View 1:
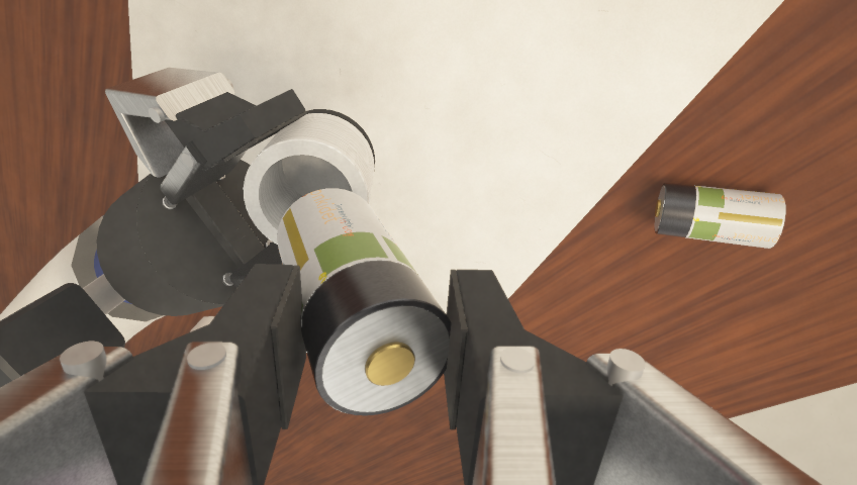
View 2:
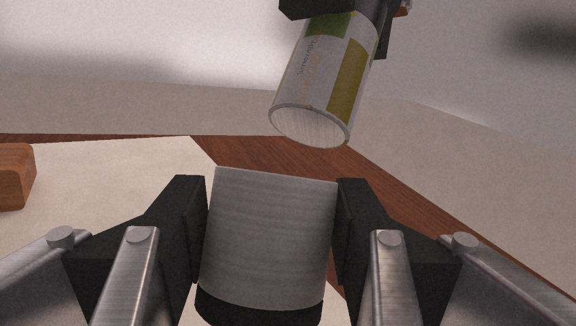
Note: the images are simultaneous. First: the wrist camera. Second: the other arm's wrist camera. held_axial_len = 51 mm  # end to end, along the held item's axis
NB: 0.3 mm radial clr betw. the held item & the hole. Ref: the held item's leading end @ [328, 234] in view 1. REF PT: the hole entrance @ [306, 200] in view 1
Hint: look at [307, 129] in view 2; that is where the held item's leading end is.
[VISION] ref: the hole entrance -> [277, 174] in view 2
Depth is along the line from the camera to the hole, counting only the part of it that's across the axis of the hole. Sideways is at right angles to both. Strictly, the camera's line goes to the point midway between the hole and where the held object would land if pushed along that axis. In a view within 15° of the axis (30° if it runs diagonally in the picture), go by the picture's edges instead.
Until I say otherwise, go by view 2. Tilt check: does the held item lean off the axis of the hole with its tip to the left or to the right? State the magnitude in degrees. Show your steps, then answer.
Tip at [307, 129]
30 mm back along its center line: [334, 51]
If it were straight, that would be at [320, 33]
The difference has a component of 17.5 px to the right
At about 3.12 px/mm, that's 17.5 / 3.12 = 5.6 mm
Its tail end leans asin(5.6 / 30) = 11° that way, so its tip points to the left
Answer: Left, 11°
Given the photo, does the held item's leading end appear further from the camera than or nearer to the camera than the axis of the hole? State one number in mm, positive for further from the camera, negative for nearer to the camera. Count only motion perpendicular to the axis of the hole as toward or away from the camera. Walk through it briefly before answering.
View 2: tip at [307, 129], hole at [277, 174]
View 1: tip at [328, 234], hole at [306, 200]
Let g be the gap along the axis, d the offset away from view 2's camera, and s the offset to the right in view 2
s ≈ 6.8 mm
In view 2 it looks 14.8 mm out along the axis: 1.0 g - 0.01 d = 14.8
In view 1 it looks 5.8 mm out along the axis: 0.42 g - 0.75 d + 0.51 s = 5.8
Solving: g = 14.9 mm, d = 5.2 mm
Answer: 5.2
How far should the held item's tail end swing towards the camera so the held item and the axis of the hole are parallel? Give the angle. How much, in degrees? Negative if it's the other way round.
16
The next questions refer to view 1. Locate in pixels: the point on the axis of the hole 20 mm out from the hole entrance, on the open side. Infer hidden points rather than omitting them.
[292, 231]
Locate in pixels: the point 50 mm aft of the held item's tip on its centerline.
[389, 361]
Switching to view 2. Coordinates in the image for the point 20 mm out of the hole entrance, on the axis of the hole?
[287, 105]
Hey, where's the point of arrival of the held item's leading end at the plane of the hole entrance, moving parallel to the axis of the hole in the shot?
[300, 177]
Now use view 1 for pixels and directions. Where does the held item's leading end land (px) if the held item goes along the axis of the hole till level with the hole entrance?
[335, 211]
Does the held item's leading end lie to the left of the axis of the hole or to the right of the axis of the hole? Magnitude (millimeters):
Right, 8.6 mm
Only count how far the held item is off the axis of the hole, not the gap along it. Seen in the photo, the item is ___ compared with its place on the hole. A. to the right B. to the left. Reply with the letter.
A
